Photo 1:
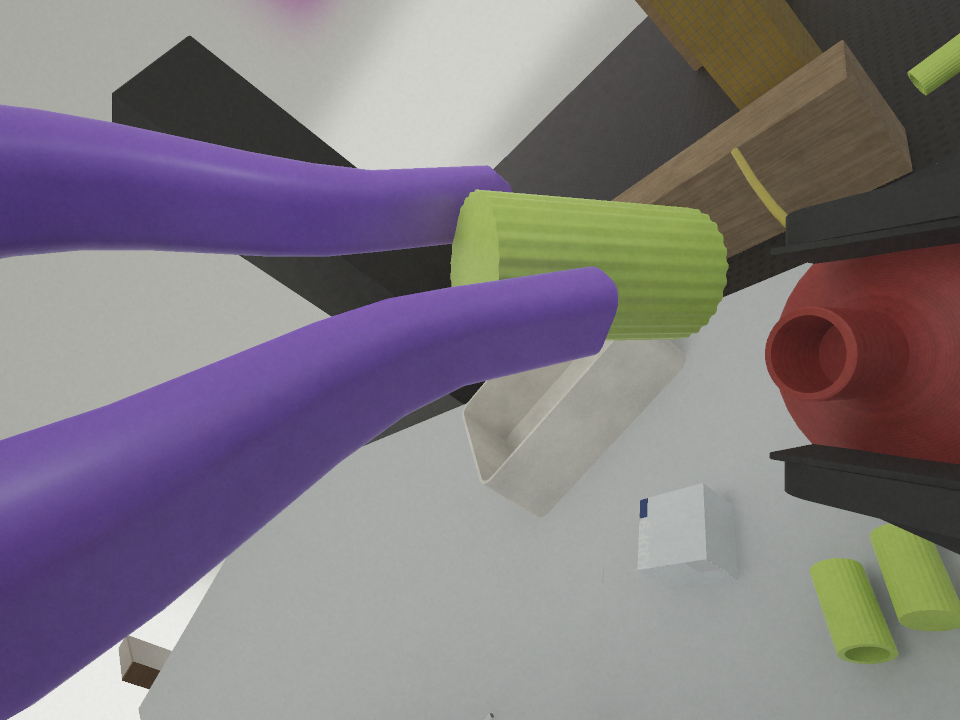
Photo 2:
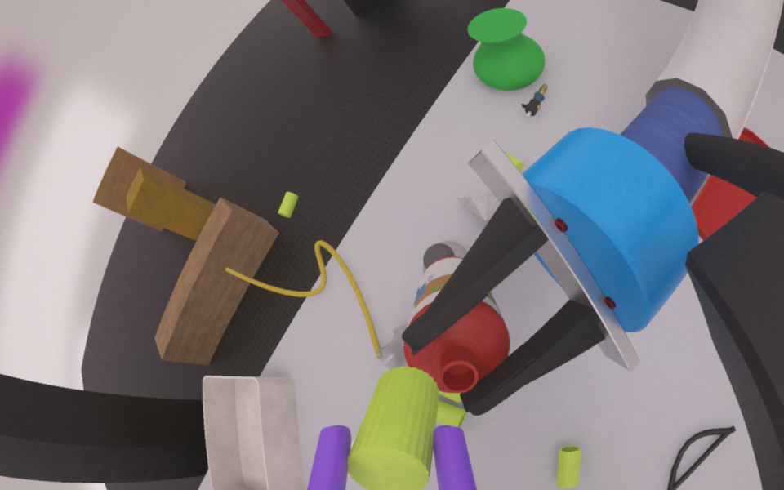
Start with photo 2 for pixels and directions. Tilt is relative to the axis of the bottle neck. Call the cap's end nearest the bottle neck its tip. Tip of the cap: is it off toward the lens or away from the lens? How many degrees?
Toward the lens, 3°
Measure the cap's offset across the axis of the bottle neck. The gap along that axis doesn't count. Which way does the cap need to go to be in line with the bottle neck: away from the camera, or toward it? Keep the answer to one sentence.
It needs to go away from the camera.
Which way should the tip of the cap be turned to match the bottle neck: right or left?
Left
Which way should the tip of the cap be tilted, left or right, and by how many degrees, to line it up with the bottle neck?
Left, 2 degrees
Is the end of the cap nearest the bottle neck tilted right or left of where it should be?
right
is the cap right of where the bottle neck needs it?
no
